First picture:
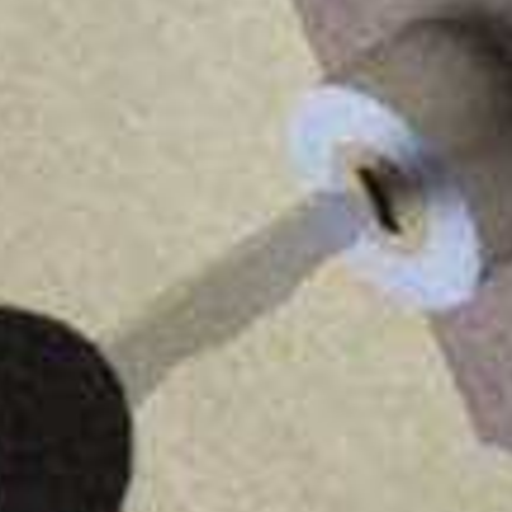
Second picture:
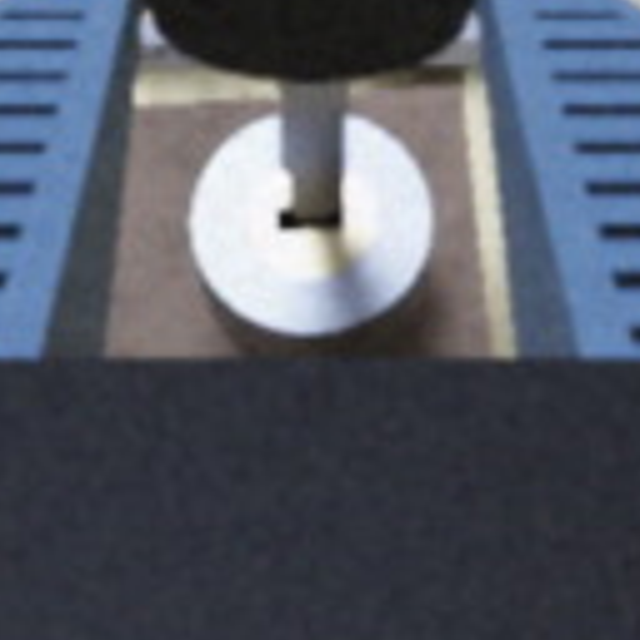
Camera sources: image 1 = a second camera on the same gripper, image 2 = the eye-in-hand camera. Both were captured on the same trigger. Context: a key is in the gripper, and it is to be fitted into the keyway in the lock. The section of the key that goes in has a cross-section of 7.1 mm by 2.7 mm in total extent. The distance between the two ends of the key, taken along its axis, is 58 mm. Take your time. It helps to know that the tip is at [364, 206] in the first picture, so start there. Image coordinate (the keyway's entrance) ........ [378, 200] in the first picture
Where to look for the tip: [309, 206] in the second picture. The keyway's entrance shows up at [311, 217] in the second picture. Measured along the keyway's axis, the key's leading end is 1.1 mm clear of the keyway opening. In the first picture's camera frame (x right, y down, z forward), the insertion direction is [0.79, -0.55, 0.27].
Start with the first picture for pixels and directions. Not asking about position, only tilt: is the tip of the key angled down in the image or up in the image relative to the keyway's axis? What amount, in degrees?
down, 1.4°

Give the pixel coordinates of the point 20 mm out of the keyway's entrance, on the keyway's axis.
[219, 315]

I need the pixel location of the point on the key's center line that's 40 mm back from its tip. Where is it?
[29, 434]

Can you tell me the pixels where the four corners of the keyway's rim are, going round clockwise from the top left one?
[353, 164], [374, 167], [403, 235], [382, 231]

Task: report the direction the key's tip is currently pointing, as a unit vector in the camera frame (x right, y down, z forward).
[0.80, -0.53, 0.28]

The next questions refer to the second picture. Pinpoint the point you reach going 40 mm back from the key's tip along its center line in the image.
[309, 14]

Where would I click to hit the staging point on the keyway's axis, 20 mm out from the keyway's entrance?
[306, 133]

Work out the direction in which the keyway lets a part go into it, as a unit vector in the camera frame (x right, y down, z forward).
[0.02, 0.57, 0.82]

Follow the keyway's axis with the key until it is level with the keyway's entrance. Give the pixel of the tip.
[310, 210]

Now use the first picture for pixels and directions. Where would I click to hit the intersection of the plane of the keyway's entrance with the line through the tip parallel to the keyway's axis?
[373, 199]
